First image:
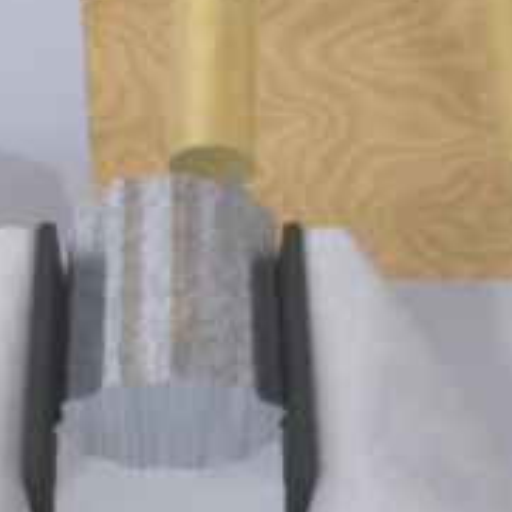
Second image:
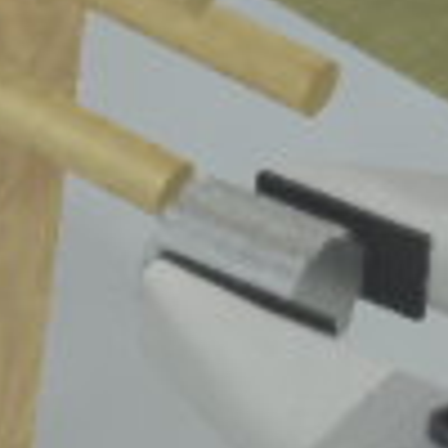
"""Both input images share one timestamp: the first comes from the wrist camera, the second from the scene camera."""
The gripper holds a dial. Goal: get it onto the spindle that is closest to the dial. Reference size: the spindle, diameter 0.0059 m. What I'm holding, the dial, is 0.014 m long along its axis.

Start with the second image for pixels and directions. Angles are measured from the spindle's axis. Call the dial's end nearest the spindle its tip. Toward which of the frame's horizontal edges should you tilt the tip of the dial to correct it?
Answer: Toward the top edge
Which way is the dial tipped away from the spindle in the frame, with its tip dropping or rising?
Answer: dropping
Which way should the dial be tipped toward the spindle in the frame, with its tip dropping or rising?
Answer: rising
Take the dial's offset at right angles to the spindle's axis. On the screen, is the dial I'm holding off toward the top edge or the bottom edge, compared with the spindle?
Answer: bottom
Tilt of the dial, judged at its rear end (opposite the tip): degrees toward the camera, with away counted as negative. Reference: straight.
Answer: 2°
